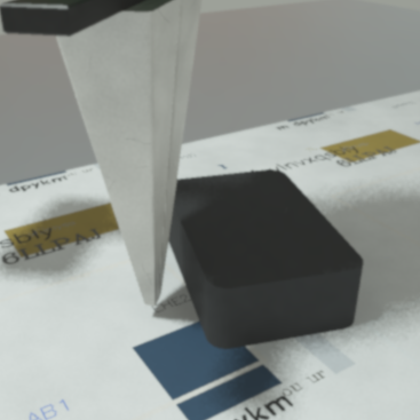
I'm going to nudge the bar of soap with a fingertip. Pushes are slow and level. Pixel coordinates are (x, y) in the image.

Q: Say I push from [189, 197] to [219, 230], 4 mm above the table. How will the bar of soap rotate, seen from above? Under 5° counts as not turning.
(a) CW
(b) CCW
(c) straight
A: c
